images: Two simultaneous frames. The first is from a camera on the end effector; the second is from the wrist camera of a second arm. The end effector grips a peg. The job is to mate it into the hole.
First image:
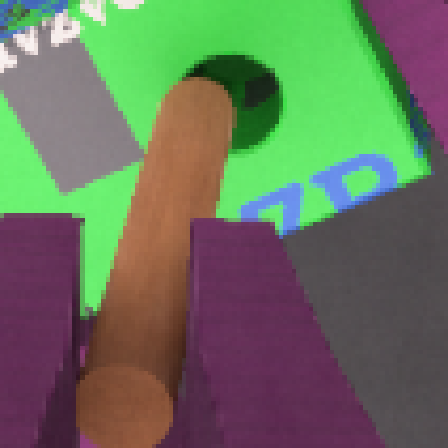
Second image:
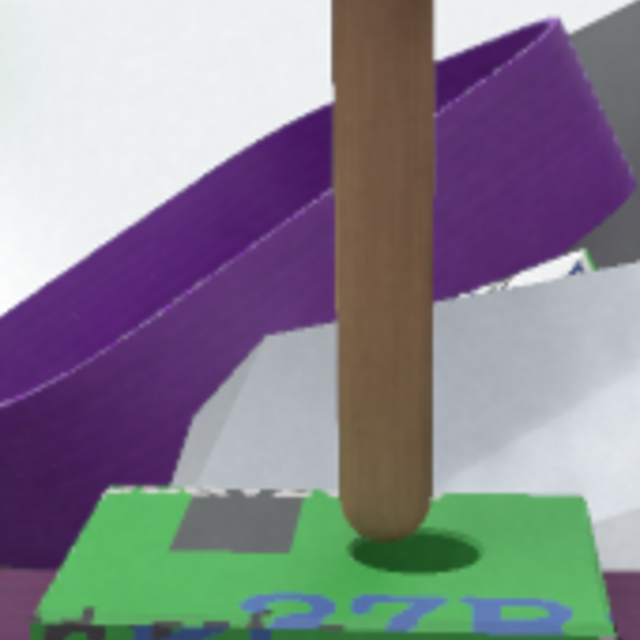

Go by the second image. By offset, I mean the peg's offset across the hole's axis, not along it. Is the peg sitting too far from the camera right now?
Yes
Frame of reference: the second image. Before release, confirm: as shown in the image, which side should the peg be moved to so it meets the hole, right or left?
Right
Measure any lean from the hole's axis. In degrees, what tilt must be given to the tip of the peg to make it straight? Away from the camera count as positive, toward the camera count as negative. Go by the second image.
+2.3°
